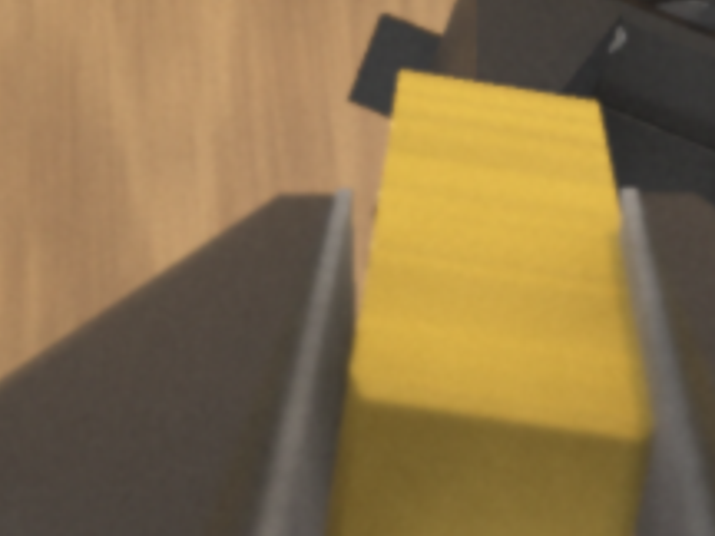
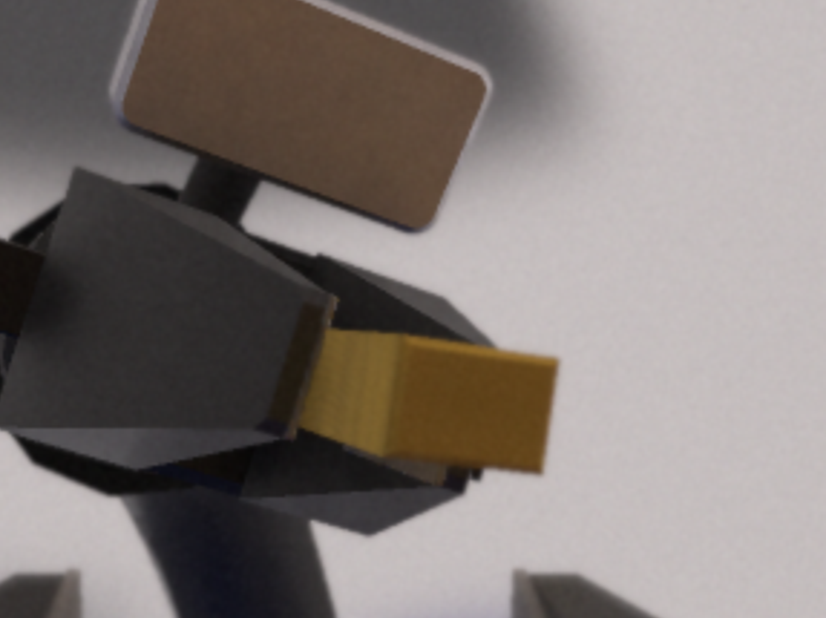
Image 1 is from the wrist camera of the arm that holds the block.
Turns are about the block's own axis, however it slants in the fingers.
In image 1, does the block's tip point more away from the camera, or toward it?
away
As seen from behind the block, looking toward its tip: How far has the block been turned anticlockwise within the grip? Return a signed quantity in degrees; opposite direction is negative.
-10
